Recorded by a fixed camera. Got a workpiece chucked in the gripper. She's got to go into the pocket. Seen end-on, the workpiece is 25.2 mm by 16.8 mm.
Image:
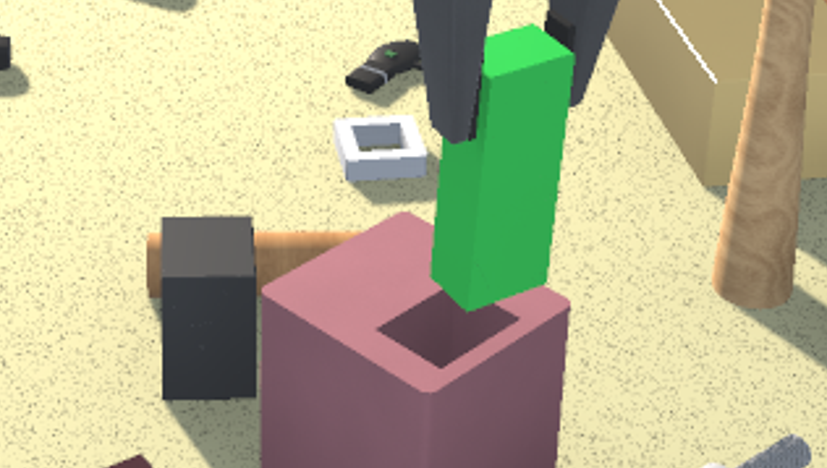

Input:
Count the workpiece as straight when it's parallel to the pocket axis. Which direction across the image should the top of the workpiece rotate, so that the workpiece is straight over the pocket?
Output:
Left
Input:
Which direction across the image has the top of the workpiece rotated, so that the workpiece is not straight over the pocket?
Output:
Right
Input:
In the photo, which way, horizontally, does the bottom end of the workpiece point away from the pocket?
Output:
Left
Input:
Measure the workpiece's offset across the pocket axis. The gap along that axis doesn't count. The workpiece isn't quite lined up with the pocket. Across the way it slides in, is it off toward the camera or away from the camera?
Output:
toward
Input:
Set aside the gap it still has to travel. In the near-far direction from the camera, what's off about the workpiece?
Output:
It's too near the camera.
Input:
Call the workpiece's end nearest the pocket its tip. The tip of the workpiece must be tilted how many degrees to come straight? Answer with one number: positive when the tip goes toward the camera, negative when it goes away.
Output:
+2°
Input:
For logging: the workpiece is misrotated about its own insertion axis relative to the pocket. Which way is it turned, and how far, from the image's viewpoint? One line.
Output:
clockwise 13 degrees
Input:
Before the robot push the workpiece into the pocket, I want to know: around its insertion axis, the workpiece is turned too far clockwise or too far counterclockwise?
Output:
Too far clockwise
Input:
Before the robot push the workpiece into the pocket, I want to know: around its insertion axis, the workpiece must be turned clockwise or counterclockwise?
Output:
Counterclockwise
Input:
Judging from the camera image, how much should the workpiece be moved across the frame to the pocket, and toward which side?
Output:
9.7 mm toward the left
